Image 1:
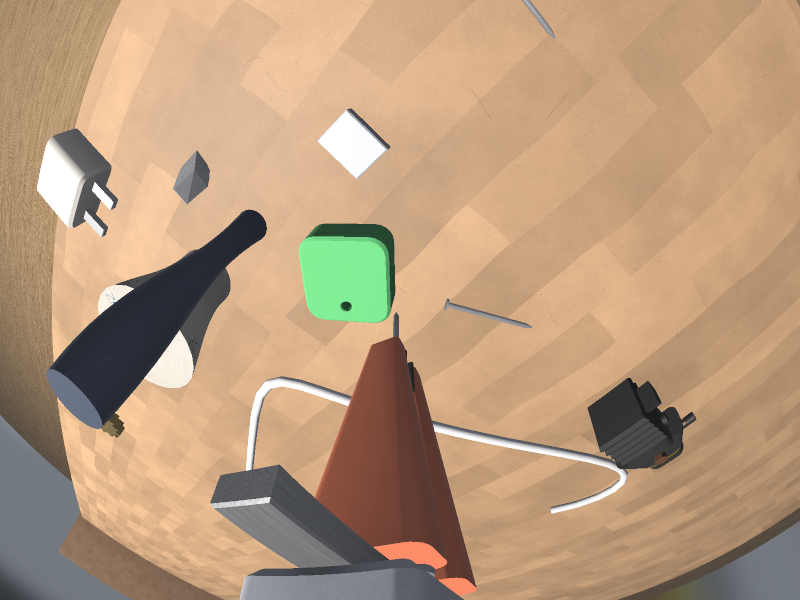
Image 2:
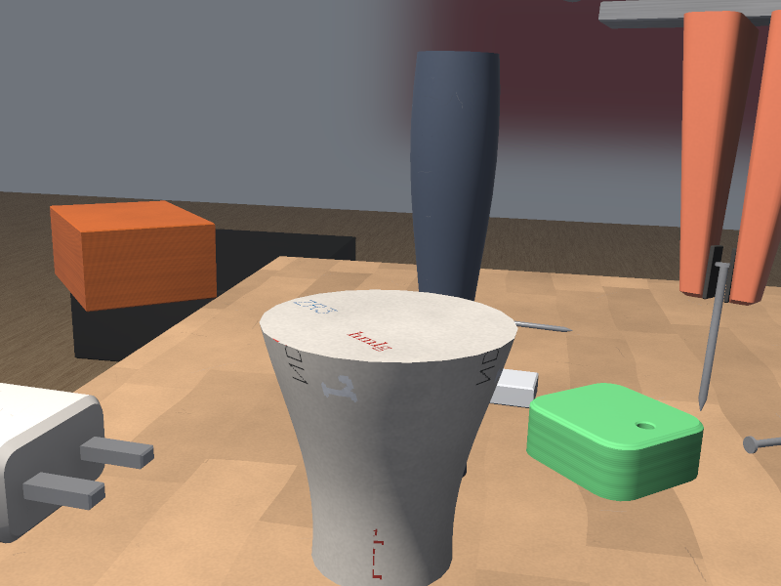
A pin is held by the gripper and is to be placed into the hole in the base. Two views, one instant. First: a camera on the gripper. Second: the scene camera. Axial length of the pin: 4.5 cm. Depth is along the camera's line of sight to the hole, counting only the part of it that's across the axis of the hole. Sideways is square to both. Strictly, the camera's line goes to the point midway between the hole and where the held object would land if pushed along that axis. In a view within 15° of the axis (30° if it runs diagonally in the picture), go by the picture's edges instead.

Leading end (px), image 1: (396, 312)
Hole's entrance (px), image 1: (346, 306)
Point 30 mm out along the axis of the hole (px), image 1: (328, 349)
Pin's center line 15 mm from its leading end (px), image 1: (396, 331)
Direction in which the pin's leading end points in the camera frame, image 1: [0.00, -0.48, 0.87]
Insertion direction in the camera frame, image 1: [0.12, -0.53, 0.84]
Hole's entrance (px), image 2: (645, 425)
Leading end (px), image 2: (700, 410)
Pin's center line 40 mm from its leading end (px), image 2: (722, 279)
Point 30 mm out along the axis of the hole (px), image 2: (657, 324)
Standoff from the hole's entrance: 0.5 mm
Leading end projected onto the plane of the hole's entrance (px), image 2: (700, 412)
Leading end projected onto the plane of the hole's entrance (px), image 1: (396, 311)

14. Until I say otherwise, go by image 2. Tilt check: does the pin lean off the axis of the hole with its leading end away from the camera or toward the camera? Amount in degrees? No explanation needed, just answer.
Toward, 7°

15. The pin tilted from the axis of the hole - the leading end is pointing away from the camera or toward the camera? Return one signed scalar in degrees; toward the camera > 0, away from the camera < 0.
7

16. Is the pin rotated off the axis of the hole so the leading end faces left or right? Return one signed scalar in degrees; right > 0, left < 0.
-2

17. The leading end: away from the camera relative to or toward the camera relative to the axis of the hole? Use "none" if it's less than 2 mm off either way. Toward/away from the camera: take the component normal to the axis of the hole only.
Away
